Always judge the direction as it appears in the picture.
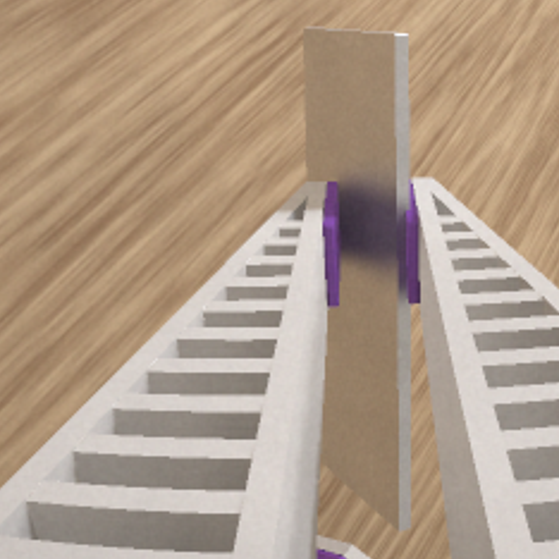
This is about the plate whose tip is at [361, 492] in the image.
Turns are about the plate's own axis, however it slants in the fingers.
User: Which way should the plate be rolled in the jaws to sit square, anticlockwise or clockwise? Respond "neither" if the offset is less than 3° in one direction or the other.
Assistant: clockwise
